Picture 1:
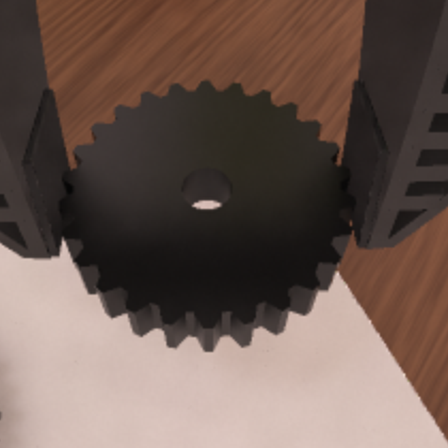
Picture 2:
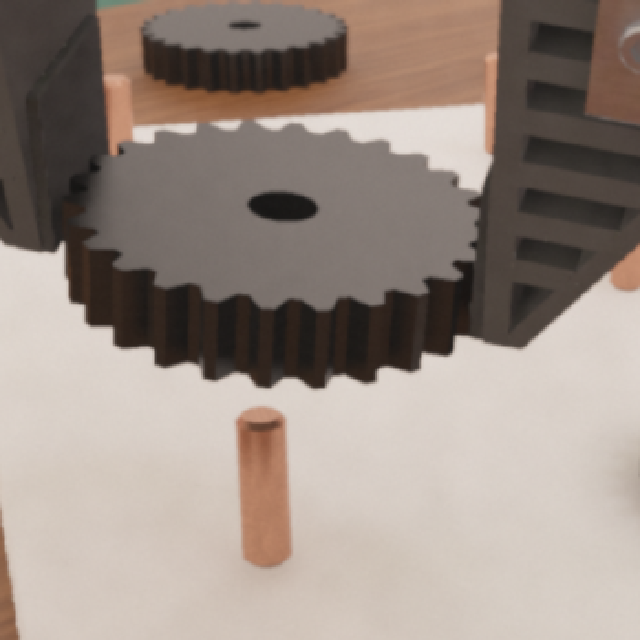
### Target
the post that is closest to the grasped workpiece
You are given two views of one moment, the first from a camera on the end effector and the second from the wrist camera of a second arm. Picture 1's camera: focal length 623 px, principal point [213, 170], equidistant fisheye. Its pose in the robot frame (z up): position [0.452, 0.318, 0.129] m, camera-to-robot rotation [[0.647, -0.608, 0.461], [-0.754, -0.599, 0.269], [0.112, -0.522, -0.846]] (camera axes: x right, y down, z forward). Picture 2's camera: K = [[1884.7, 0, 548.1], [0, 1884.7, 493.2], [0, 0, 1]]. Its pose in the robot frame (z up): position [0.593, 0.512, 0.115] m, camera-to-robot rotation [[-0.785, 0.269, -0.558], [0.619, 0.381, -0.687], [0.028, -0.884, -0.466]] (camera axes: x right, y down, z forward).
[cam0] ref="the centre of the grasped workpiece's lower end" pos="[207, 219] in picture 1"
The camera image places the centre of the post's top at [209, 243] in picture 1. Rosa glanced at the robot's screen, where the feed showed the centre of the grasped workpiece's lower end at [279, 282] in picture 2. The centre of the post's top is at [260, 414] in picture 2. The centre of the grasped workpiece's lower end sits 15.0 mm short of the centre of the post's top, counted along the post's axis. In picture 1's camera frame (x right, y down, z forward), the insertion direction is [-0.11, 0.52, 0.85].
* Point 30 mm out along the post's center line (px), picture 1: [231, 157]
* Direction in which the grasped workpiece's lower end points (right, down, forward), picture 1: [0.00, 0.59, 0.81]
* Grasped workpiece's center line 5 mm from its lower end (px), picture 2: [281, 241]
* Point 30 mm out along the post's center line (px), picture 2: [248, 157]
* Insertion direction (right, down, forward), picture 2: [-0.03, 0.88, 0.47]
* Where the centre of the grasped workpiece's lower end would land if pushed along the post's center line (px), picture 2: [284, 406]
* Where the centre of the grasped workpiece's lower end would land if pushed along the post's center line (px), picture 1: [198, 256]
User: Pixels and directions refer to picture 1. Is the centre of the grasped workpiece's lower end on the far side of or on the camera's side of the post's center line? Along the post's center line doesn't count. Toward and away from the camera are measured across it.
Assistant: Camera's side
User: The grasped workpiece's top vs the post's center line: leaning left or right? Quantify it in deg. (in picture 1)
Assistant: 7° left
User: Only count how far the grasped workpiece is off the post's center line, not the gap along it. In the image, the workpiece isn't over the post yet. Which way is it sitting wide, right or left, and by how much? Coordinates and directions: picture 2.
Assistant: Right, 3 mm
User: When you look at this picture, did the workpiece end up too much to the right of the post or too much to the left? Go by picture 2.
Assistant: right
